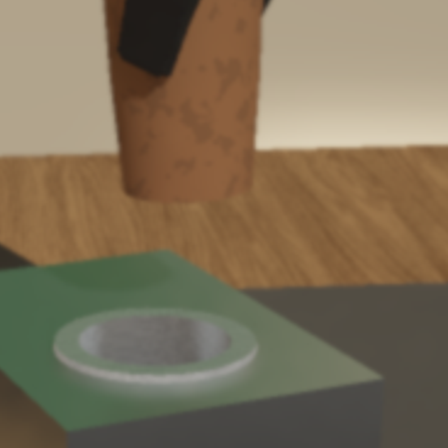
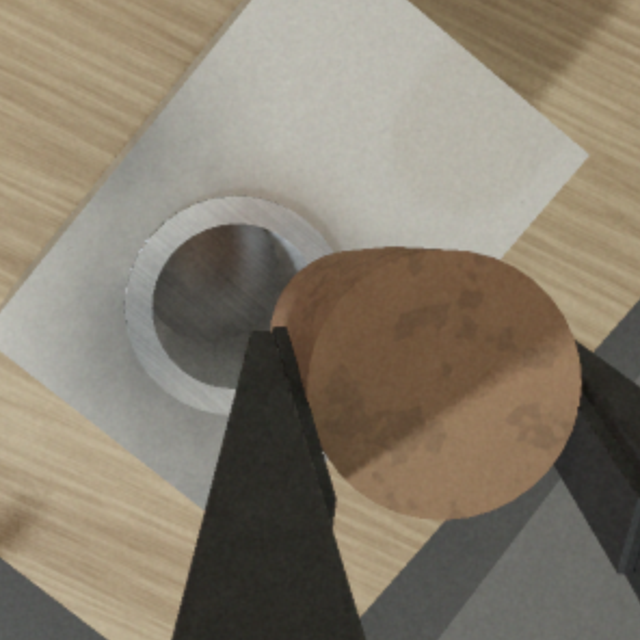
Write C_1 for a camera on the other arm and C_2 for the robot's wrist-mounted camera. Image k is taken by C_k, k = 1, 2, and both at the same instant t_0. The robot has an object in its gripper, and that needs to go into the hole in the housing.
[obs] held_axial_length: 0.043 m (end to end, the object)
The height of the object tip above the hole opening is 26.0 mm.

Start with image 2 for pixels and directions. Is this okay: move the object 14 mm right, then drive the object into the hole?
No. That move goes the wrong way. Tilt the object's back end 3° toward the bottom of the picture, pivoting on its tip. Move the object 14 mm left. Then guide it straight in.
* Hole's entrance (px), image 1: (154, 339)
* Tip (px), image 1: (187, 187)
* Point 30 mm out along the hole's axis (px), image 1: (156, 184)
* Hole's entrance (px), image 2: (235, 307)
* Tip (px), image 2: (353, 332)
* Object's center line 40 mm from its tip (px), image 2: (435, 380)
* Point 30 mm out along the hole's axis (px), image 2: (260, 339)
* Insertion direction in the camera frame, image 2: [0.00, -0.12, 0.99]
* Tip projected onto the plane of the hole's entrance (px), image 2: (319, 305)
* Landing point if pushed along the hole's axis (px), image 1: (185, 317)
